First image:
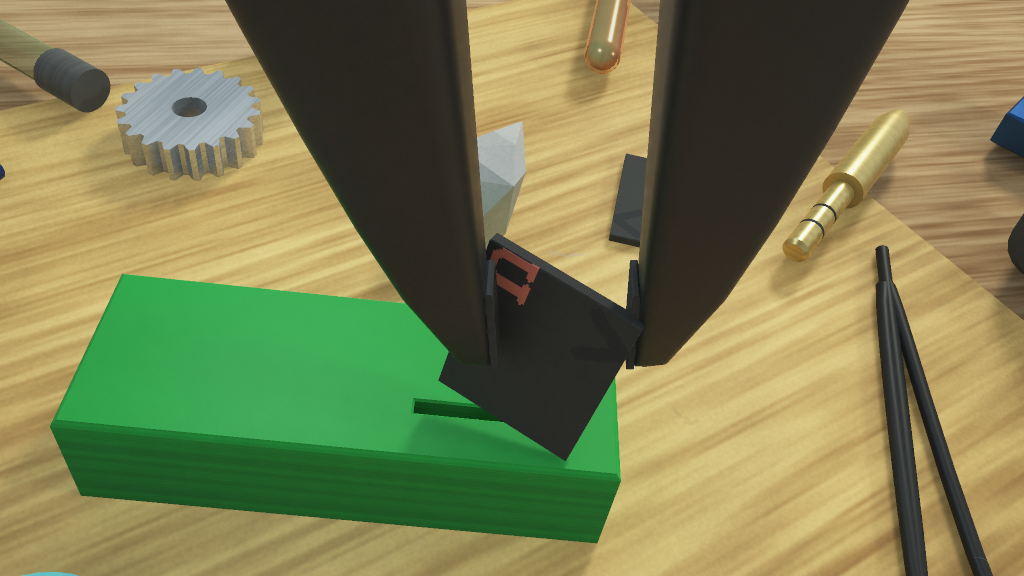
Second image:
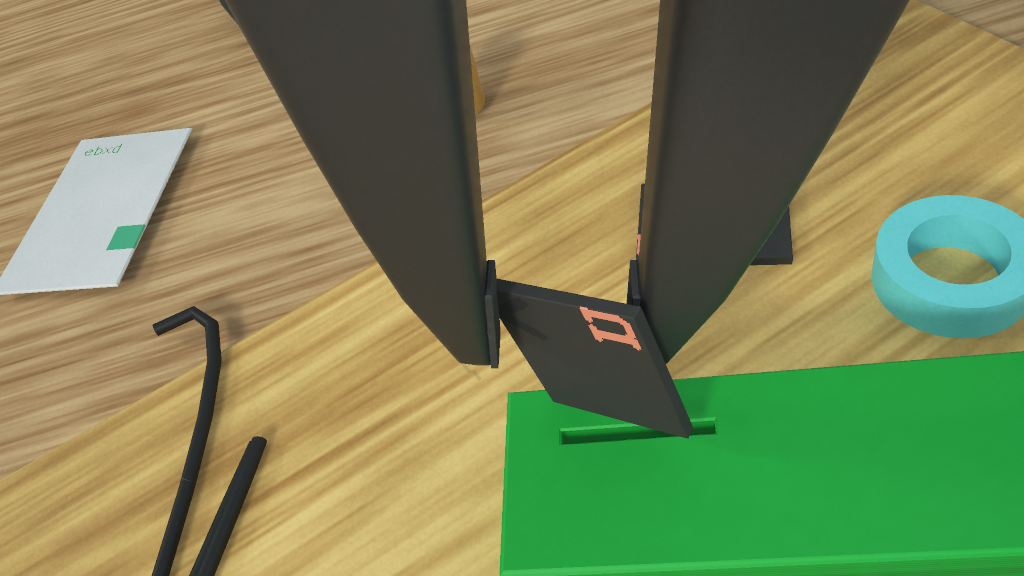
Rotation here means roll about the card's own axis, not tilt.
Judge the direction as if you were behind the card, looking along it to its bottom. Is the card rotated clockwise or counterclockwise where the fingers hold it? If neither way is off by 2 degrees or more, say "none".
Clockwise
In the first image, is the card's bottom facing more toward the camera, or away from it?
Away
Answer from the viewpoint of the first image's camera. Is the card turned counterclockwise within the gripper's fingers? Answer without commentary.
No
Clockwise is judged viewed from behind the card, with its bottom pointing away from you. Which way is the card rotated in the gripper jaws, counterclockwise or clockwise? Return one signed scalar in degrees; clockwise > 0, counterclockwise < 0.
26
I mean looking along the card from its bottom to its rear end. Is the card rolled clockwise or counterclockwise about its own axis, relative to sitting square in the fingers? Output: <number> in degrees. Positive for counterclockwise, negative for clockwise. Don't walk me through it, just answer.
26
